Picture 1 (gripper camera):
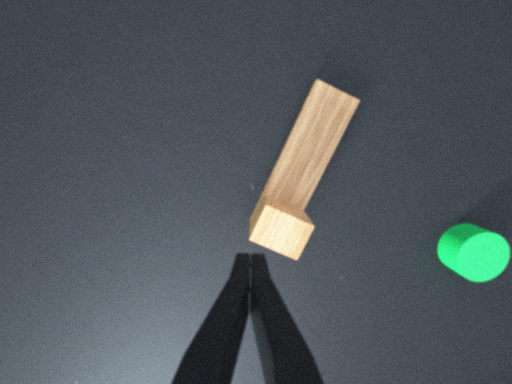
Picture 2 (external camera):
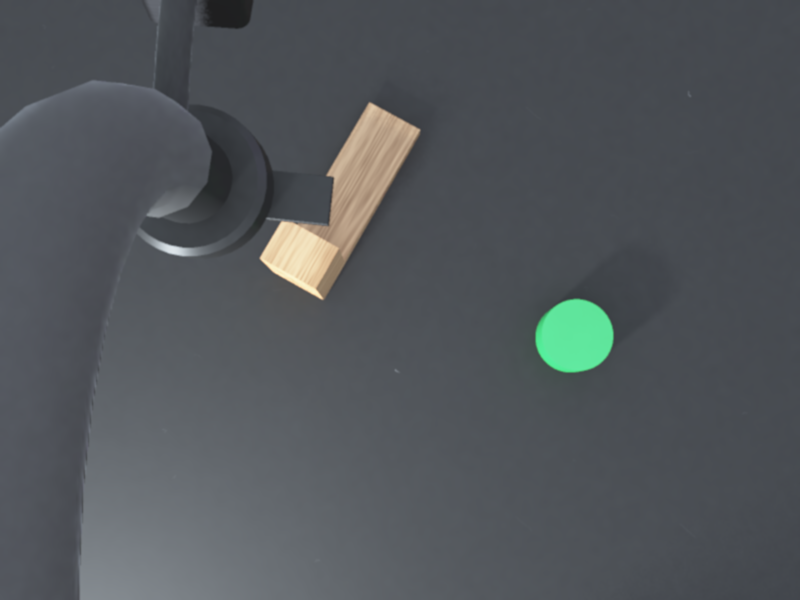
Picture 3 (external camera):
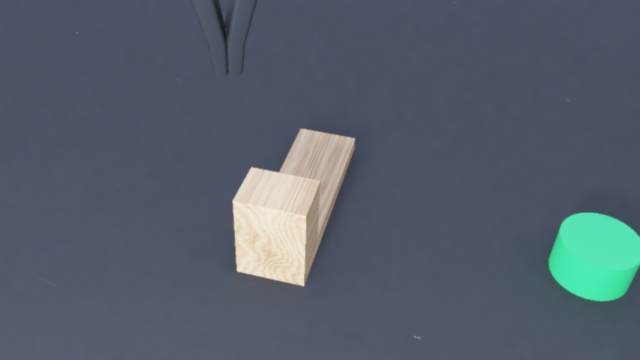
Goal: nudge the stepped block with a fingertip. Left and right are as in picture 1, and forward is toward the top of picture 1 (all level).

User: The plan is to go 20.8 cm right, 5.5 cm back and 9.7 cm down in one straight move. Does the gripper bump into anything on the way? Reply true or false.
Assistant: false
